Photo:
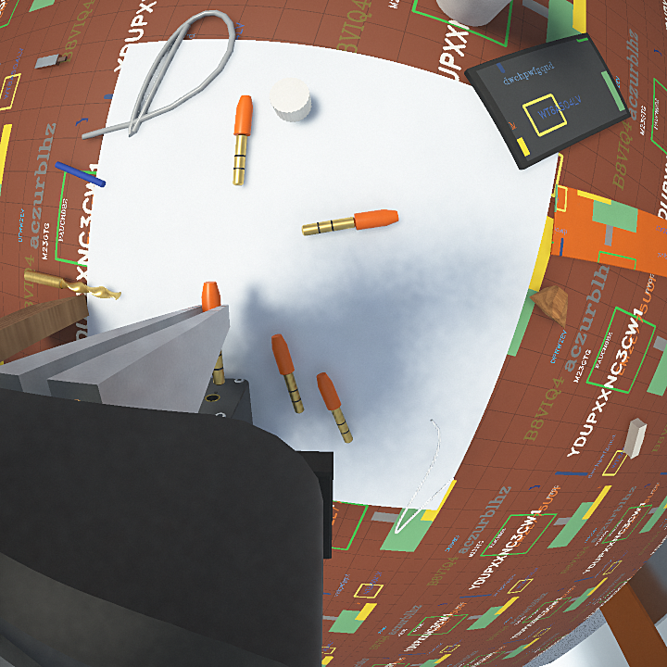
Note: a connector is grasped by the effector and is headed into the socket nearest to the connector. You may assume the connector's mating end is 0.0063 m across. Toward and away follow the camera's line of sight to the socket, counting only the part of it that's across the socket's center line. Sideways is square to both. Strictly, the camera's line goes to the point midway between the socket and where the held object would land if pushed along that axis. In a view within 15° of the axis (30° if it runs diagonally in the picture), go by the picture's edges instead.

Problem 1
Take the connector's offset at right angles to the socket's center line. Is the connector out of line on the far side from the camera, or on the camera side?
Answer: On the camera side, 2.8 mm.
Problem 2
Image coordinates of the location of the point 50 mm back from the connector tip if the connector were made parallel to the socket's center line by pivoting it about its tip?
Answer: (210, 290)
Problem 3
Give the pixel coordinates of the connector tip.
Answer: (219, 383)
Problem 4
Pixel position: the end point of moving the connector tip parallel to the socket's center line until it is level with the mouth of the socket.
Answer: (221, 399)
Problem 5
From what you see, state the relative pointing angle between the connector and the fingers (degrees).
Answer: 90 degrees
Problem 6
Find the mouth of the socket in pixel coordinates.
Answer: (212, 397)
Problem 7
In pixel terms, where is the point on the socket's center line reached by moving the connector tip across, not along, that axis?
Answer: (210, 382)
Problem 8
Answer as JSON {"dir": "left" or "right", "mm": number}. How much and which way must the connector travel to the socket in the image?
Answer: {"dir": "left", "mm": 4.8}
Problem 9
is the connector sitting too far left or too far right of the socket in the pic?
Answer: too far right
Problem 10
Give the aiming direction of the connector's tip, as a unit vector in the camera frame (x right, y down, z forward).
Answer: [-0.02, 0.95, 0.31]
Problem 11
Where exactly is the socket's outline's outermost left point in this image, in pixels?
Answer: (206, 398)
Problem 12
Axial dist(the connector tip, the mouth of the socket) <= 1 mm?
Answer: No
